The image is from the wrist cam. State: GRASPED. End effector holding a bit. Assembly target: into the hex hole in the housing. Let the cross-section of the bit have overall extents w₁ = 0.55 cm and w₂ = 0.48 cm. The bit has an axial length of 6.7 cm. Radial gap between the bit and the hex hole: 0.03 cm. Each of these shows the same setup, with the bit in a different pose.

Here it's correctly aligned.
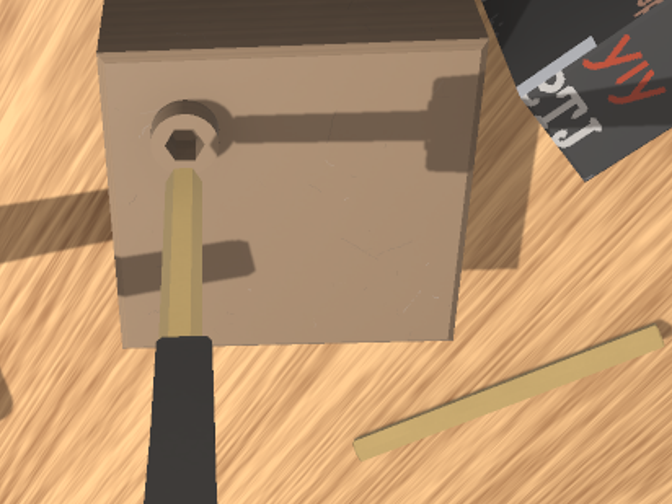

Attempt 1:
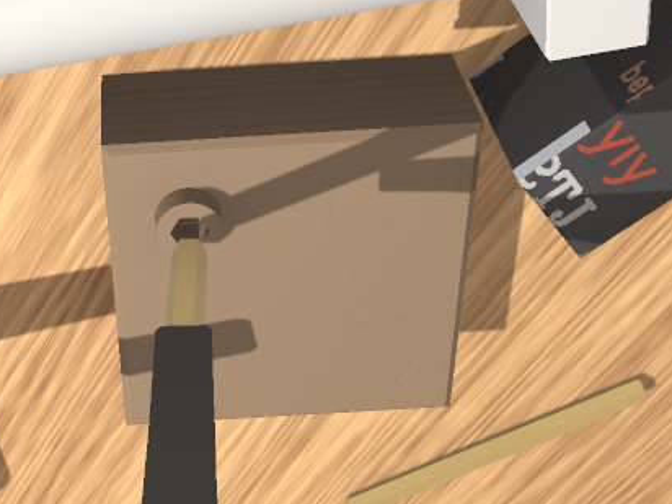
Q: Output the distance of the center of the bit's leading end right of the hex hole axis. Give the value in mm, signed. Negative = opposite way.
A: 0

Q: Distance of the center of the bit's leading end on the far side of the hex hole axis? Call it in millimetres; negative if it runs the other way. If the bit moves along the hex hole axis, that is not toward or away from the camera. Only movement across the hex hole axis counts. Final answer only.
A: 0

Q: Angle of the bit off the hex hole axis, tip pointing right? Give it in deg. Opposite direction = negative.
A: 3.2

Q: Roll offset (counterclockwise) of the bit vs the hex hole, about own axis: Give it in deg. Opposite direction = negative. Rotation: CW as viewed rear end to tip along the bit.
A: 0.0

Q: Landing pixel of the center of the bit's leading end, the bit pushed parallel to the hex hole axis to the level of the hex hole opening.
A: [187, 231]

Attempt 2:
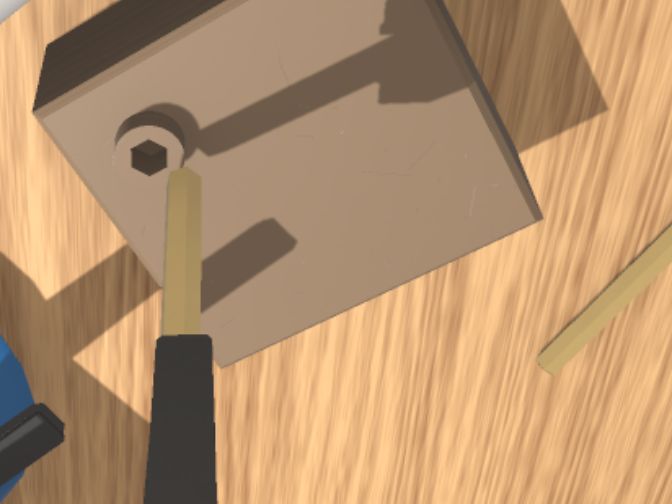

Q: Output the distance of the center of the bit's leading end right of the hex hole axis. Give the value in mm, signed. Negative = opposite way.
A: 5

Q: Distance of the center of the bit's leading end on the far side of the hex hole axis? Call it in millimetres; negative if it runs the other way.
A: 2

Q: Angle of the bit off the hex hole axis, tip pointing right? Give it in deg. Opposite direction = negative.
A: 0.1

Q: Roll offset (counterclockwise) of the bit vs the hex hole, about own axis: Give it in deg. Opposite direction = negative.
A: -11.7

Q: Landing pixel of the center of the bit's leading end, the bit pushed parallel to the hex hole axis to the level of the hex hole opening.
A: [184, 169]

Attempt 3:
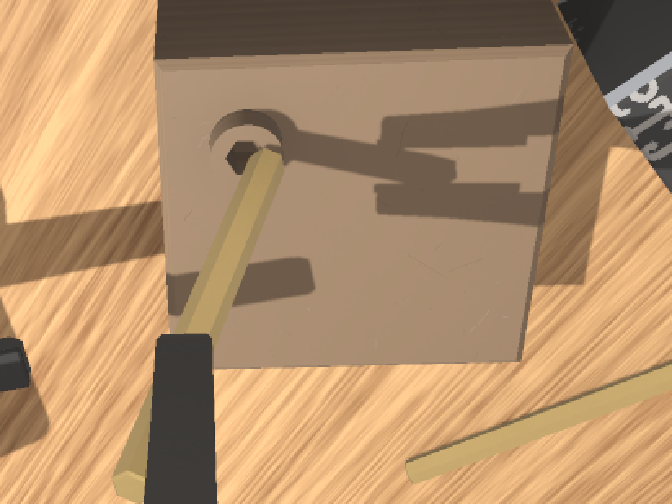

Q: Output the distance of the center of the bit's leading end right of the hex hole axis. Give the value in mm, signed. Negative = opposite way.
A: 3

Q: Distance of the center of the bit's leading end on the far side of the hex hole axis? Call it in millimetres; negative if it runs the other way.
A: 1

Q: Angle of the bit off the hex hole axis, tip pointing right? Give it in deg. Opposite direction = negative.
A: 15.6

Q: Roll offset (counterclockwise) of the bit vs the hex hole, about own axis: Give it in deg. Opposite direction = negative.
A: -20.3

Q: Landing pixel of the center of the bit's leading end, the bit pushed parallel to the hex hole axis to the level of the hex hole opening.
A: [267, 159]

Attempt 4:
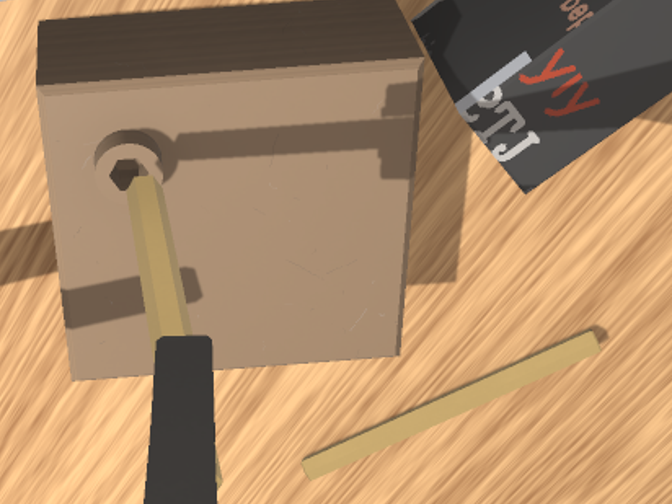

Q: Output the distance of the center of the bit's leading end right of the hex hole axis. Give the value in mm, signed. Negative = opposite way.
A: 2

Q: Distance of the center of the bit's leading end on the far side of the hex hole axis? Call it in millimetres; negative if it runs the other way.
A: -2

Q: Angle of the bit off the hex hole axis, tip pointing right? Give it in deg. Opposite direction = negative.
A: -2.4

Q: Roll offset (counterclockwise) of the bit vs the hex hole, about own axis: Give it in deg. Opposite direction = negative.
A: 0.0

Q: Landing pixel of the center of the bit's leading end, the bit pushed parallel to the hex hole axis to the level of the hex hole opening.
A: [141, 164]

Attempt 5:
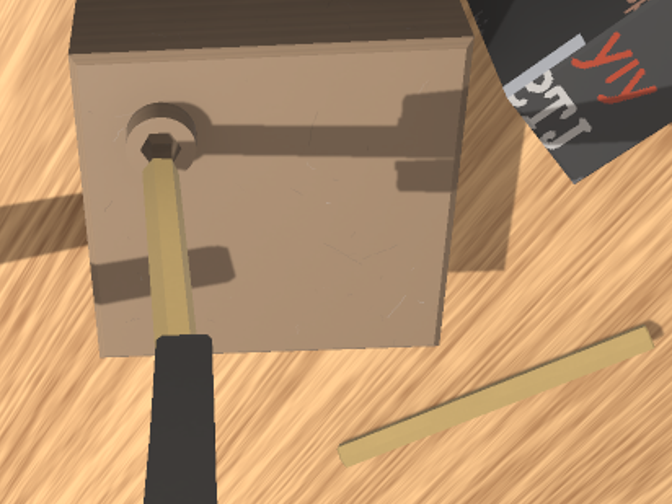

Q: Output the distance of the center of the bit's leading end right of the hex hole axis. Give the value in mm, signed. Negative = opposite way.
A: 0

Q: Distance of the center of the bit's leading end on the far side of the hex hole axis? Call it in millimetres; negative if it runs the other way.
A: 1

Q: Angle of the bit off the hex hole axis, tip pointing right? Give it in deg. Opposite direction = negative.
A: -3.3

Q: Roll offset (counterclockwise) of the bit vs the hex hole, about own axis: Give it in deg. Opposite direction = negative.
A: -9.9

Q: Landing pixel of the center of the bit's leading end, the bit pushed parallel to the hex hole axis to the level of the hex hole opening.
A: [160, 156]

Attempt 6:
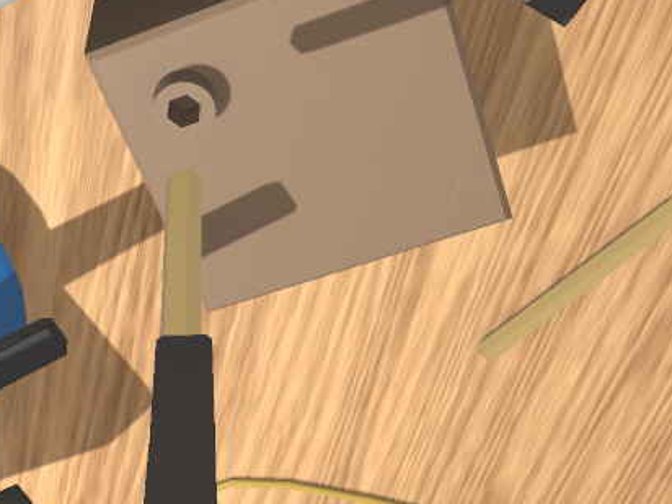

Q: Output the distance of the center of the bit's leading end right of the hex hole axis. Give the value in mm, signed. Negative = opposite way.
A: 1

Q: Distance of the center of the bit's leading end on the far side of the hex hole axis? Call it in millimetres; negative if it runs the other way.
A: -3

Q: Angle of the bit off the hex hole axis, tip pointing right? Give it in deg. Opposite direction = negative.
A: -0.8

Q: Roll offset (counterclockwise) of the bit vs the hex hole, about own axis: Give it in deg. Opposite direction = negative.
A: -5.3

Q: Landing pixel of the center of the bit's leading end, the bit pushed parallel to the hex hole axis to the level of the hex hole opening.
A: [188, 92]

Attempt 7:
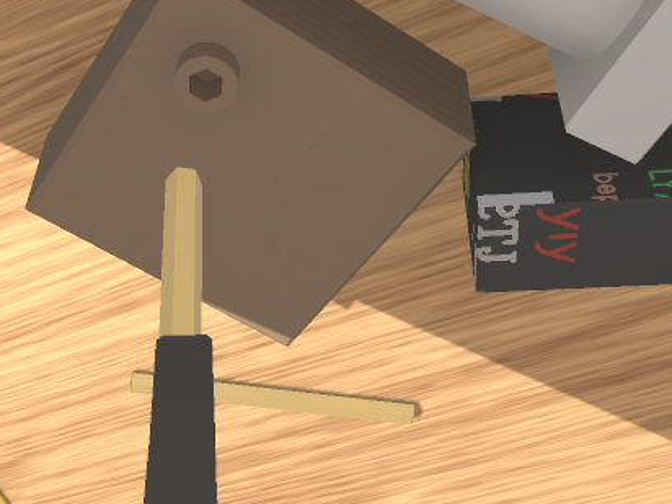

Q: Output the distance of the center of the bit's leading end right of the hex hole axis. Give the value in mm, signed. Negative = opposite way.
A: -1

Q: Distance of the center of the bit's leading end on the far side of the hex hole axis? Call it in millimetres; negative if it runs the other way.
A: -1

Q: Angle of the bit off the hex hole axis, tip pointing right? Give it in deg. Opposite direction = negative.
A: -3.9

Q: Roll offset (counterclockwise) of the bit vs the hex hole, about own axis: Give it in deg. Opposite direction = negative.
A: 22.2

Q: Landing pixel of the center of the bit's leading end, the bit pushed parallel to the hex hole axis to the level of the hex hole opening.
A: [199, 81]
